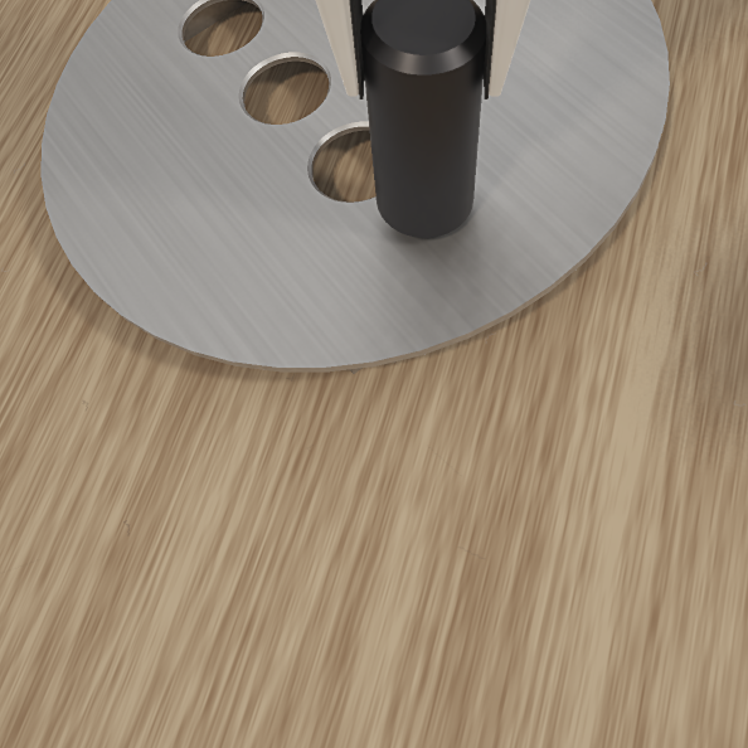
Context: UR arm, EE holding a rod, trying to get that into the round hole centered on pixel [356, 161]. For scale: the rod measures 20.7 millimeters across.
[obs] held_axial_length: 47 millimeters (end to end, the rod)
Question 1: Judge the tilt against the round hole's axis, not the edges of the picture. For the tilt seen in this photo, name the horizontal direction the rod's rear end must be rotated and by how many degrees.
Left, 7°
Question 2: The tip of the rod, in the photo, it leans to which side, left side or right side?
left
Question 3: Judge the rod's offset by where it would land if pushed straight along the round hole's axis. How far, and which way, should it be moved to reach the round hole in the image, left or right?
12.0 mm left
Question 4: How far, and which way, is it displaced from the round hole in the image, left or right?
12.0 mm right
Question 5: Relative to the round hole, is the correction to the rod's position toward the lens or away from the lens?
Away from the lens
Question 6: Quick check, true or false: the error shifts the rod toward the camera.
True
